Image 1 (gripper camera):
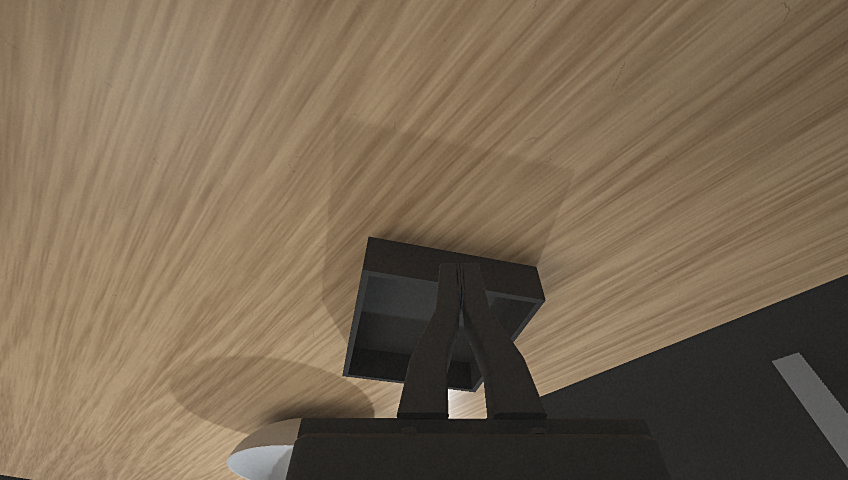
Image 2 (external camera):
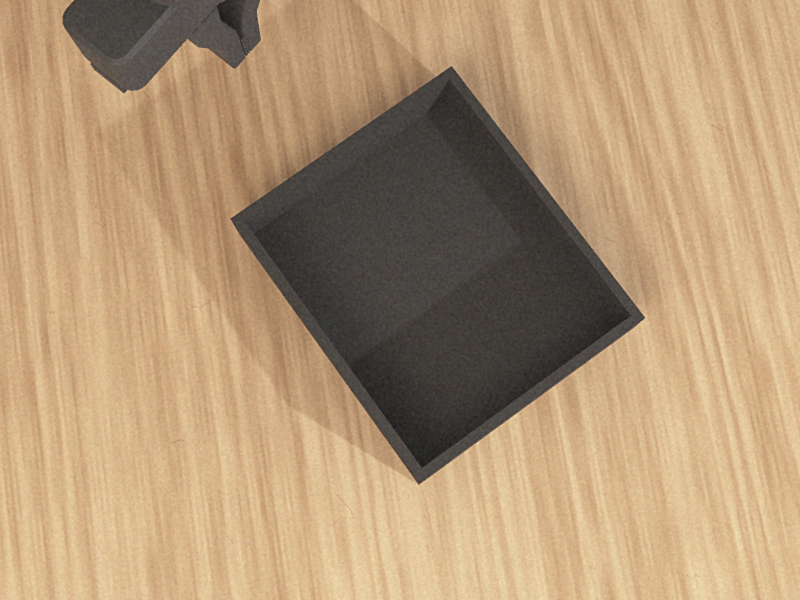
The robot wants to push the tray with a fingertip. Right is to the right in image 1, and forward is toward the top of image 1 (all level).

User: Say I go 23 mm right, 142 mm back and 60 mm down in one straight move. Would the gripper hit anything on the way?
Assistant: Yes.
